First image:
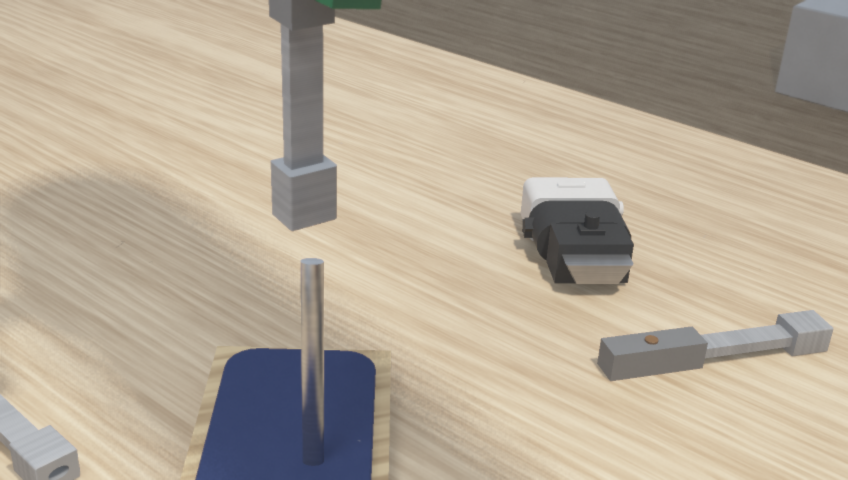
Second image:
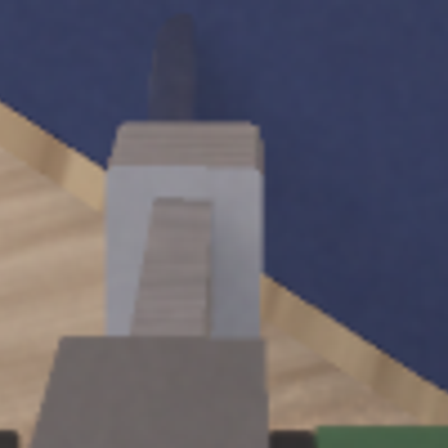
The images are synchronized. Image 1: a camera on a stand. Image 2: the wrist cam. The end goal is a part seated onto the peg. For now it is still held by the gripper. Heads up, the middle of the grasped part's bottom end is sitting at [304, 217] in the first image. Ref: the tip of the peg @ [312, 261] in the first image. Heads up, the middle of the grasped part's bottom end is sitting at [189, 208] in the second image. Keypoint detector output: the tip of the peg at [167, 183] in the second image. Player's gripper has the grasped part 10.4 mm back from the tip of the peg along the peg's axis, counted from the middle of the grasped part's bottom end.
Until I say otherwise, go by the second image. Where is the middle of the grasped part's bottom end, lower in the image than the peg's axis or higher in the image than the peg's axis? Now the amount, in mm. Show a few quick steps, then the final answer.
Leading end at [189, 208], peg at [167, 183]
Gap along the axis ≈ 10.4 mm
Pushed straight on, it lands at [189, 170]
Its miss has a component of 13.6 px up in the image
Scale that way ≈ 14.16 px/mm
Offset = 13.6 / 14.16 = 1.0 mm
=> Higher, 1.0 mm

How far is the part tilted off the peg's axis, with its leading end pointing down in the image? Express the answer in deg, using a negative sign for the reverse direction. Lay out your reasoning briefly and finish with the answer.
Leading end at [189, 208]
30 mm back along its center line: [173, 347]
If it were straight, that would be at [187, 356]
The difference has a component of 9.7 px up in the image
At about 18.74 px/mm, that's 9.7 / 18.74 = 0.5 mm
Its tail end leans asin(0.5 / 30) = 1° that way, so its leading end points down in the image
=> 1

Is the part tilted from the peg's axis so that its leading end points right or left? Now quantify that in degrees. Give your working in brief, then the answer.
Leading end at [189, 208]
30 mm back along its center line: [173, 347]
If it were straight, that would be at [187, 356]
The difference has a component of 14.4 px left
At about 19.48 px/mm, that's 14.4 / 19.48 = 0.7 mm
Its tail end leans asin(0.7 / 30) = 1° that way, so its leading end points right
=> Right, 1°

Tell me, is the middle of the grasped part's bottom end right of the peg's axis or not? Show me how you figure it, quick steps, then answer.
Leading end at [189, 208], peg at [167, 183]
Gap along the axis ≈ 10.4 mm
Pushed straight on, it lands at [189, 170]
Its miss has a component of 22.3 px right
Scale that way ≈ 14.53 px/mm
Offset = 22.3 / 14.53 = 1.5 mm
=> Yes

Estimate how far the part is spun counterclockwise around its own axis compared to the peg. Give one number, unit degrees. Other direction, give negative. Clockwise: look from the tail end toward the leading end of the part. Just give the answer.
34

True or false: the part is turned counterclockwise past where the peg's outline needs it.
True

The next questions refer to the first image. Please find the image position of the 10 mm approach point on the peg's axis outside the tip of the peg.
[311, 220]

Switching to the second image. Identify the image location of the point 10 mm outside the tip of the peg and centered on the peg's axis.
[165, 221]

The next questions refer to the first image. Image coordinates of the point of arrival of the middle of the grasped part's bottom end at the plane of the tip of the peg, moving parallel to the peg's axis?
[304, 259]
